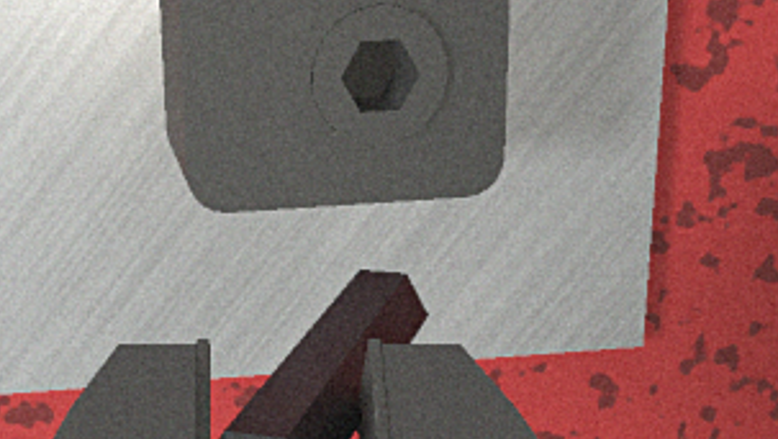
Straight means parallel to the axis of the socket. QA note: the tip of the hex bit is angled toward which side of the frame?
Right
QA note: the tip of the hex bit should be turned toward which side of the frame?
Left
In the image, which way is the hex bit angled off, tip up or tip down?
Tip up
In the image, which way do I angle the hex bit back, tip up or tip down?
Tip down
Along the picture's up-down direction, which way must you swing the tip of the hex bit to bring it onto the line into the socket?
Downward
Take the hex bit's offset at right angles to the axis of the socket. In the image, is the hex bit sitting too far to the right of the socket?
No
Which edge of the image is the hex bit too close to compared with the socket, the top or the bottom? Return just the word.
bottom
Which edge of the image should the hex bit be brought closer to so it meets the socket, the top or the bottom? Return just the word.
top
